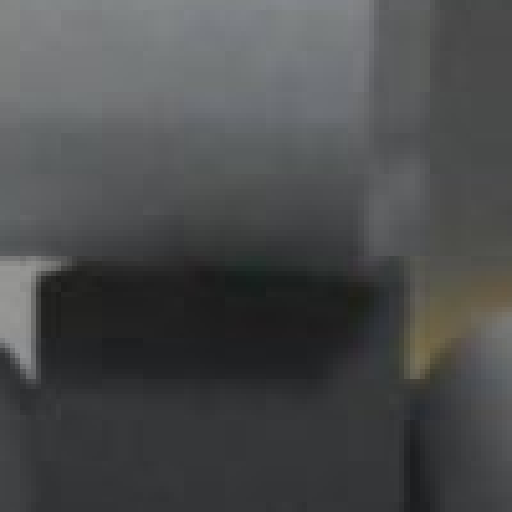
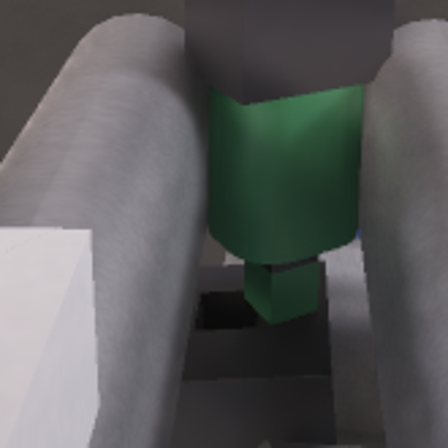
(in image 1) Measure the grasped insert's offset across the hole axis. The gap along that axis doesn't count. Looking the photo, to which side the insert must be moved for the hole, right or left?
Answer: Right
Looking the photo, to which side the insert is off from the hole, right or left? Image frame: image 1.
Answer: Left
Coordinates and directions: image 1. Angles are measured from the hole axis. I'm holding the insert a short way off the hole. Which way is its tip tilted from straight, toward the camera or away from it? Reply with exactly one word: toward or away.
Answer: away
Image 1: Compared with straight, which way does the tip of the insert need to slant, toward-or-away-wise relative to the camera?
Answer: Toward the camera
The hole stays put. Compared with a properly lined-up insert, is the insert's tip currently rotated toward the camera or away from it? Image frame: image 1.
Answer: The tip is rotated 5.2° away from the camera.
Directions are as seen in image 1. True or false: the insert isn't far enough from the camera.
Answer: True
